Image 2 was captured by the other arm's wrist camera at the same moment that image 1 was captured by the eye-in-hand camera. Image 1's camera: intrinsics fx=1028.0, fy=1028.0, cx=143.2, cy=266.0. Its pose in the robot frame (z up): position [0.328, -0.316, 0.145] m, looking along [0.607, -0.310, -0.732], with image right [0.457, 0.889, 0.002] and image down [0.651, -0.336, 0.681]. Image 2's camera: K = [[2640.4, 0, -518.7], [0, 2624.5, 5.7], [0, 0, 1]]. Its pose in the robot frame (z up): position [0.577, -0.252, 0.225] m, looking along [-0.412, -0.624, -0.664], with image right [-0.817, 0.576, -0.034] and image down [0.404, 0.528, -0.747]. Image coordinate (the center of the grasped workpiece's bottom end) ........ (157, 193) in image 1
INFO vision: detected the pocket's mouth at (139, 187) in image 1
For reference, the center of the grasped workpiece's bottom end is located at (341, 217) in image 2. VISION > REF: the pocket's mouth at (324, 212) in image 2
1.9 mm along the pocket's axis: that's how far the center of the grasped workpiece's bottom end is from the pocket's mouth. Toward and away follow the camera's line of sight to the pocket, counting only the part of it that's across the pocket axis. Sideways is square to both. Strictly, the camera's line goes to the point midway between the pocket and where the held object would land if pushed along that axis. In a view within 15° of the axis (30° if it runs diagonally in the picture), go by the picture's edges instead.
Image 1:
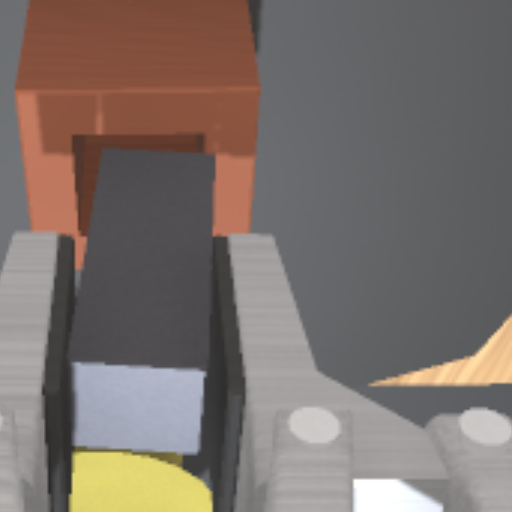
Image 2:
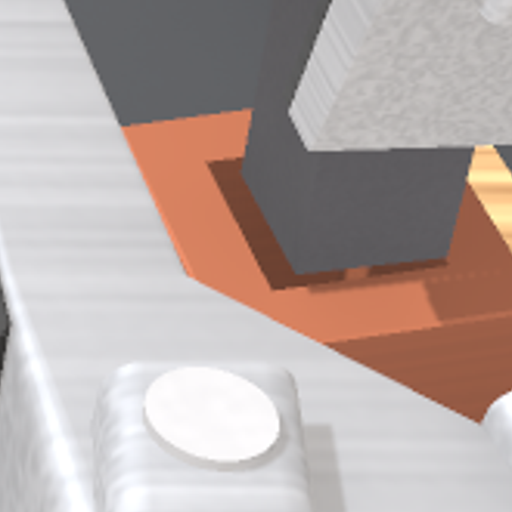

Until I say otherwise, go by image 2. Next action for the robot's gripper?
Tilt the grasped workpiece's back end 4° to the near side, pivoting on its tip. Shift the grasped workpiece 1.6 mm left and 2.0 mm to the far side. Then slide it straight in.
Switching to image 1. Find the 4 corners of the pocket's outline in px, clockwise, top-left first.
(71, 135), (205, 133), (202, 234), (79, 236)
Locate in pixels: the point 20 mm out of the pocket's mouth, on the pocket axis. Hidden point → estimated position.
(139, 286)
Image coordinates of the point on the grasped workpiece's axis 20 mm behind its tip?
(148, 293)
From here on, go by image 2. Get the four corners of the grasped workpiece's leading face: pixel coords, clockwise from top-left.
(240, 175), (385, 159), (446, 260), (295, 277)
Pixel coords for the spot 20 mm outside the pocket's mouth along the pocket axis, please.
(362, 67)
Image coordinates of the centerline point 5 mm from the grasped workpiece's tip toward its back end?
(349, 179)
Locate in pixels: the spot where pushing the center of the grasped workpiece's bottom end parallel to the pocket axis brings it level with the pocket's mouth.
(337, 230)
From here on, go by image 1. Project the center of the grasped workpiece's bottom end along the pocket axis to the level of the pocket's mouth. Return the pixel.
(157, 185)
